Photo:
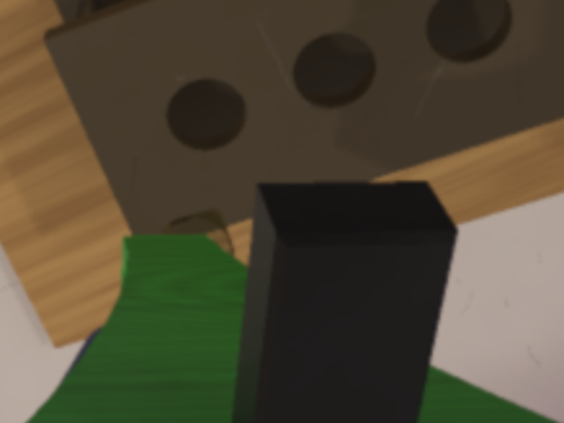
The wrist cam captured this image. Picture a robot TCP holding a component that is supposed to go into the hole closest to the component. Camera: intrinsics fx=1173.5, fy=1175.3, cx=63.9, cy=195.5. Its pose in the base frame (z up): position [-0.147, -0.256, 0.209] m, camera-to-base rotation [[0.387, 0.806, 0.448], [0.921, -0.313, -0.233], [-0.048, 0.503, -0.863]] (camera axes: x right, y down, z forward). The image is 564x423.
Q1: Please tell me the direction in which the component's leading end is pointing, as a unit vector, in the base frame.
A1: [0.14, 0.28, -0.95]
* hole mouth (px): [206, 115]
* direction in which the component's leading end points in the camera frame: [0.36, -0.46, 0.81]
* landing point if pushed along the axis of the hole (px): [201, 115]
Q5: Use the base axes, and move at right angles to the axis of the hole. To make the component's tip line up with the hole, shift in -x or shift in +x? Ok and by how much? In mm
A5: 0 mm
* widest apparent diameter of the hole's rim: 80 px
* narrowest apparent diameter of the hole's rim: 71 px
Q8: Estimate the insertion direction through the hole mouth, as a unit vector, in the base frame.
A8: [0.00, 0.00, -1.00]
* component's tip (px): [214, 217]
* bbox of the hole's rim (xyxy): [166, 78, 246, 150]
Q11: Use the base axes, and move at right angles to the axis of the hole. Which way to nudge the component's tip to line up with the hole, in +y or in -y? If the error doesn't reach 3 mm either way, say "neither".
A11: neither
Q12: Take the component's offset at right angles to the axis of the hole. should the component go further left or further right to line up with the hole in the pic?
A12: further right
